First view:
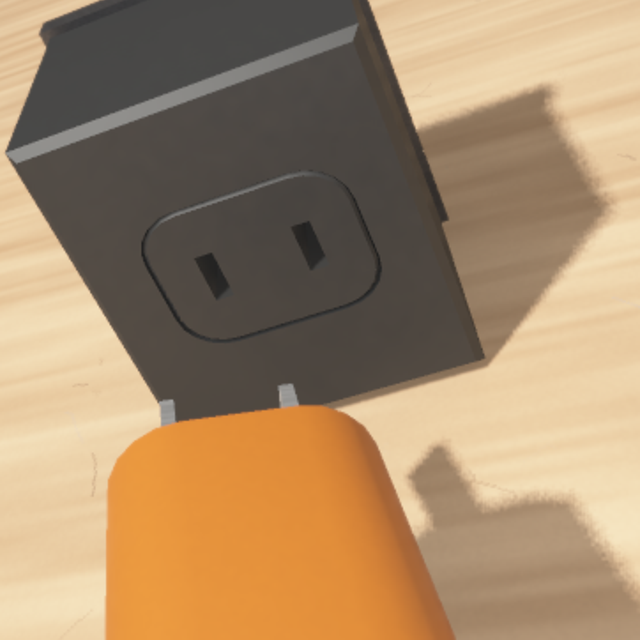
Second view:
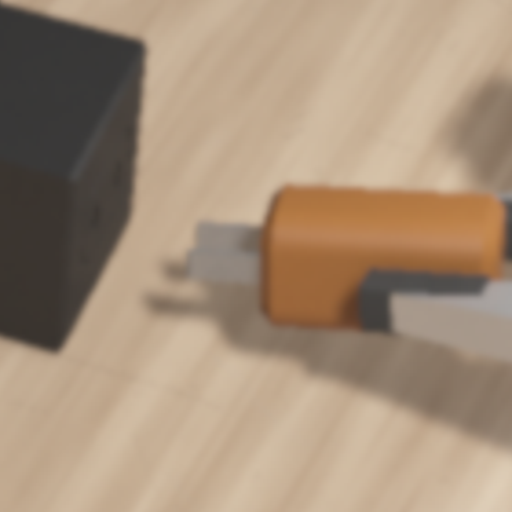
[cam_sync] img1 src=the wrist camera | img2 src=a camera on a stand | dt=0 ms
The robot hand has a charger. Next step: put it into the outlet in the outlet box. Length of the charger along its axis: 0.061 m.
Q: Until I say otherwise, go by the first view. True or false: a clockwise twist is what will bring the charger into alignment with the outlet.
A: False
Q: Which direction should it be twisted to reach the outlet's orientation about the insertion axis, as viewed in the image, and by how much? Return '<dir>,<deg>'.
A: counterclockwise,18
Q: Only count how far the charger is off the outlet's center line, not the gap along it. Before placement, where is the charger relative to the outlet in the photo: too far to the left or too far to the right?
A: It's too far to the left.
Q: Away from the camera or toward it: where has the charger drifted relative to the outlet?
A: Away from it
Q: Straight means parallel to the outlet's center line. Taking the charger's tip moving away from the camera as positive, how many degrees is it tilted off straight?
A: 11°
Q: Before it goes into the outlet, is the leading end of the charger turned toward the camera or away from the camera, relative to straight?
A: away
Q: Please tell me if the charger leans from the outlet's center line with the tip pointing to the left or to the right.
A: left
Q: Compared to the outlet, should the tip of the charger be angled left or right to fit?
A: Right.
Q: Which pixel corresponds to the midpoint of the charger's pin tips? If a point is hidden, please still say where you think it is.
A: [228, 415]
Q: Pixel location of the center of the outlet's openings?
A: [261, 261]
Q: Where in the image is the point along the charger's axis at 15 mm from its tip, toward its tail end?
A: [246, 514]
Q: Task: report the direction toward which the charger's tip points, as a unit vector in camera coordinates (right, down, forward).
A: [-0.09, -0.30, 0.95]
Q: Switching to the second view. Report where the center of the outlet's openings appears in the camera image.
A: [106, 196]
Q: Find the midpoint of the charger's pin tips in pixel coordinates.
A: [191, 249]
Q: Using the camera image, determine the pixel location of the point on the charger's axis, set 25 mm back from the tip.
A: [314, 257]
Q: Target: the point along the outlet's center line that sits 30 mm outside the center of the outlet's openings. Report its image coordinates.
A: [245, 236]
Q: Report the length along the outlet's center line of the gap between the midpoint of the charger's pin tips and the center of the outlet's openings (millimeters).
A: 20.6
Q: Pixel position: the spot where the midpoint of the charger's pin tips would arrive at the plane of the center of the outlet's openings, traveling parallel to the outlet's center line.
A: [96, 222]
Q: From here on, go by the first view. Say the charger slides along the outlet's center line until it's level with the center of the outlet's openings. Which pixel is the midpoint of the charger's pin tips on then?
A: [228, 290]
